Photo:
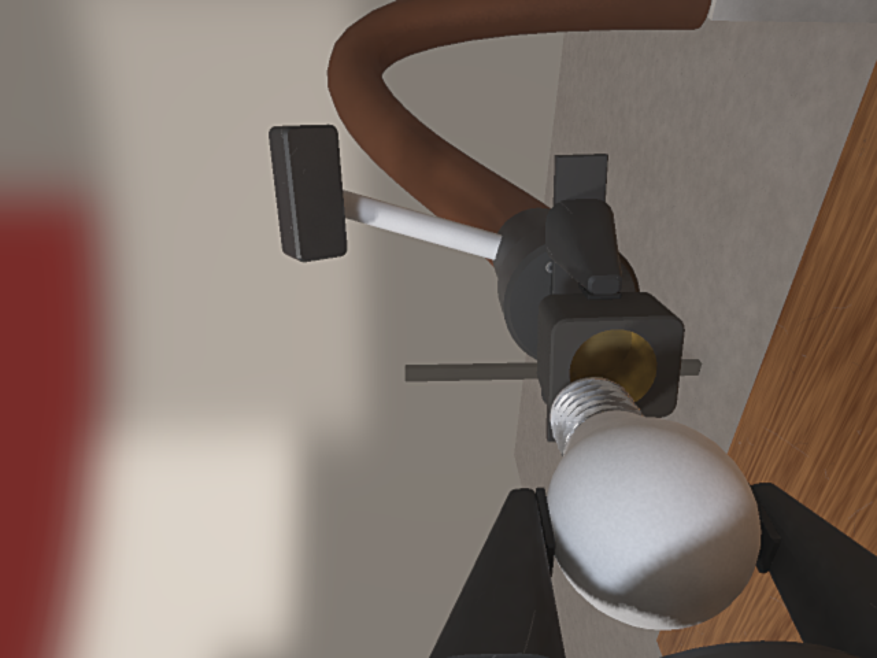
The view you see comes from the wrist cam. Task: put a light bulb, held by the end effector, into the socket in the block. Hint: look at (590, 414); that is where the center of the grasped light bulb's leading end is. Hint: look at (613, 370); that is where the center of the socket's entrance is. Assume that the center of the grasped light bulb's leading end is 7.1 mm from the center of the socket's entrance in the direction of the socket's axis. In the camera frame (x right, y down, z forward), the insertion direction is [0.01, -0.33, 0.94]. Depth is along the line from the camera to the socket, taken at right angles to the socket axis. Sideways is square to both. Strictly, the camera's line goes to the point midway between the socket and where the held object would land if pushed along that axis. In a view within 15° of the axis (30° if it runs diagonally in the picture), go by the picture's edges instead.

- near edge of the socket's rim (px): (593, 335)
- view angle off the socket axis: 28 degrees
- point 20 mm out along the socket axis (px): (632, 399)
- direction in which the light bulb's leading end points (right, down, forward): [0.01, -0.29, 0.96]
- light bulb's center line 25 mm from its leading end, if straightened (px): (612, 458)
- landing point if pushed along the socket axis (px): (585, 403)
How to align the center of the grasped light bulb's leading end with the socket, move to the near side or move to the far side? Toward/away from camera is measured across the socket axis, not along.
near side
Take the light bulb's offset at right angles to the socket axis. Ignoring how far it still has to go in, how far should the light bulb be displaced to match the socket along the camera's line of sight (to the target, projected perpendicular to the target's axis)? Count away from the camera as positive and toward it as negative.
-5.9 mm
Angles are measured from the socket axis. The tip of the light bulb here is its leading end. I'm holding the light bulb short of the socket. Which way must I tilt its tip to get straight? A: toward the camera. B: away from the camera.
A
